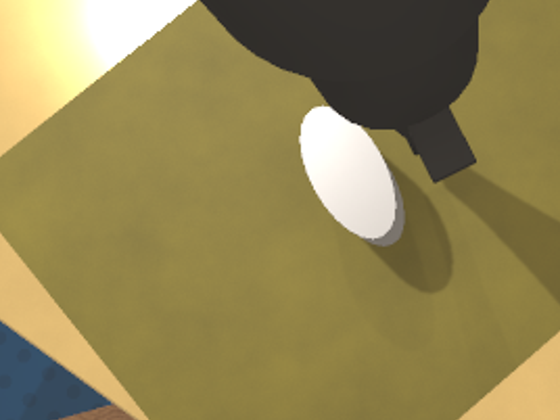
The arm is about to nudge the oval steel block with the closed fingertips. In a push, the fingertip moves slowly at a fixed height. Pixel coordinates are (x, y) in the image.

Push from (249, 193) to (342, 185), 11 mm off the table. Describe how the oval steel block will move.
It slides along with almost no turn.
